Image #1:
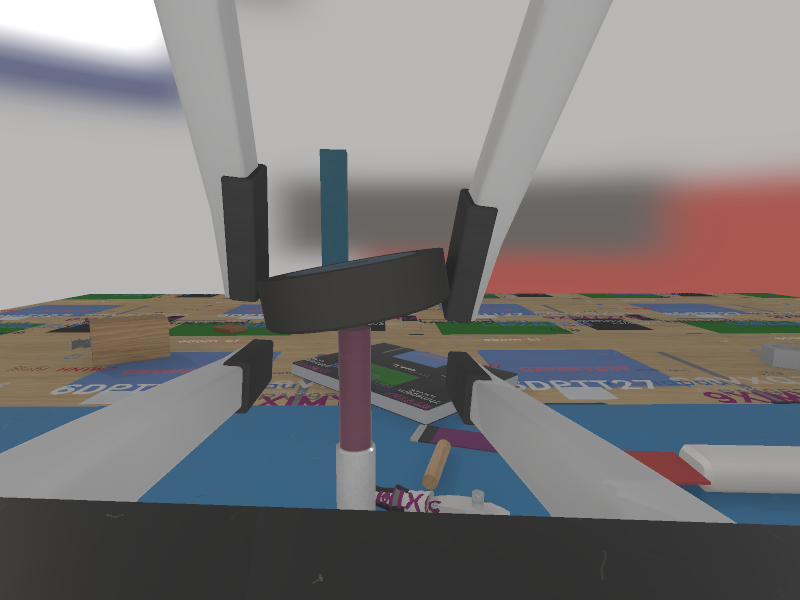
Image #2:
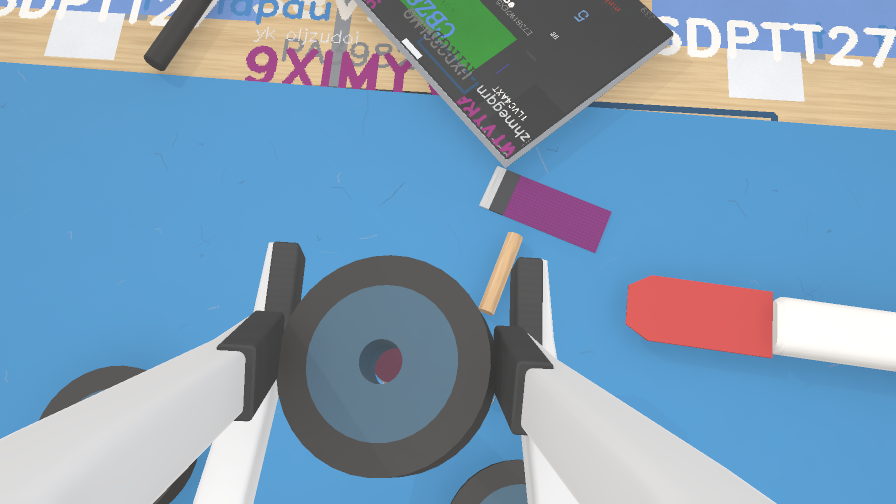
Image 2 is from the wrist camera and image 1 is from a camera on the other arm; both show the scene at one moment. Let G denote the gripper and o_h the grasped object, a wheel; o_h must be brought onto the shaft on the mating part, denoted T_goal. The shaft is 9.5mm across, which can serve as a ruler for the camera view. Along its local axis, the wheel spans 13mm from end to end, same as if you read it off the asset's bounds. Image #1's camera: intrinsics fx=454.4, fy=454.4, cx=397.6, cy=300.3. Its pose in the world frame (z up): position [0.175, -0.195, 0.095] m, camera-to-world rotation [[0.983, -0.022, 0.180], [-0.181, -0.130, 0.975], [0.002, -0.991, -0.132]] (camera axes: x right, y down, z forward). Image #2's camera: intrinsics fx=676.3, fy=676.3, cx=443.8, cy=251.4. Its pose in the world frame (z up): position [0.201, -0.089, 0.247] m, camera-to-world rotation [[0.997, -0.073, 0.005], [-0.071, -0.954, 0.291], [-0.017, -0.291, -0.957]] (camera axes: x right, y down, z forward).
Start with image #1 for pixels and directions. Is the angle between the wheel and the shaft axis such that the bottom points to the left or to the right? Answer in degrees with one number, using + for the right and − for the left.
10

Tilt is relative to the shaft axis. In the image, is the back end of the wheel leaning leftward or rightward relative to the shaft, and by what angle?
Leftward, 10°

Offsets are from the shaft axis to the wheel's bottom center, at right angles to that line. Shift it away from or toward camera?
Away

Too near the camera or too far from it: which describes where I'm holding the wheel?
Too near the camera.

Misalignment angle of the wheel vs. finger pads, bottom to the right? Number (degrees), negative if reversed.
16
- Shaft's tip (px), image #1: [354, 327]
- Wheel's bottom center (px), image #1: [359, 310]
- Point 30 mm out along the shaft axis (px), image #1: [353, 222]
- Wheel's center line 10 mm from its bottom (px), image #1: [353, 275]
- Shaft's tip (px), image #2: [391, 364]
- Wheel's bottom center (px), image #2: [395, 369]
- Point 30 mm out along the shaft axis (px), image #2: [378, 346]
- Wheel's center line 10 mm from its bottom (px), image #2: [384, 363]
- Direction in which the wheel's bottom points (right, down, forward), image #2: [0.19, 0.30, 0.94]
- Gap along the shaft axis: 5 mm
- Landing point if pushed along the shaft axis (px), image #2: [396, 371]
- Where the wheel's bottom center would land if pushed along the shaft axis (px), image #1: [359, 328]

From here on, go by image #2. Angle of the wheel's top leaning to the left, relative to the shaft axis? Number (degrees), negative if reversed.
10

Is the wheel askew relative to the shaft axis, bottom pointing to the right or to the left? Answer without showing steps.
Right
